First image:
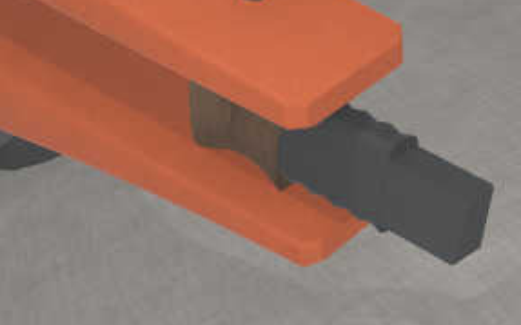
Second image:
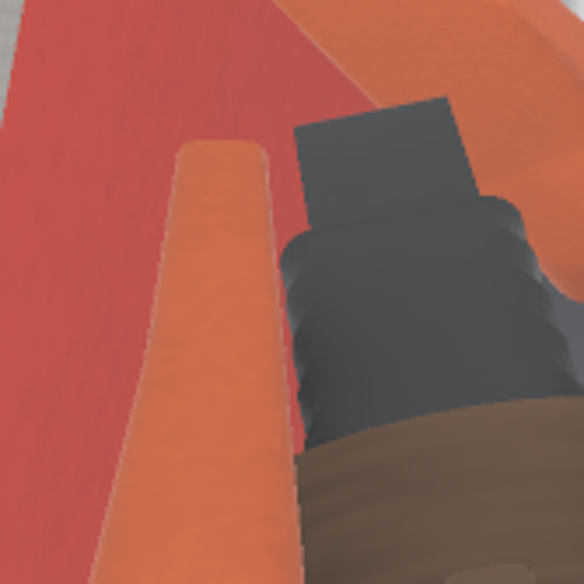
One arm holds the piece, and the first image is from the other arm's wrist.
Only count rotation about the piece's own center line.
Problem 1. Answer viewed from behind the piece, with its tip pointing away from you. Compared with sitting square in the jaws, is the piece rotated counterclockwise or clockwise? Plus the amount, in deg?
counterclockwise, 13°
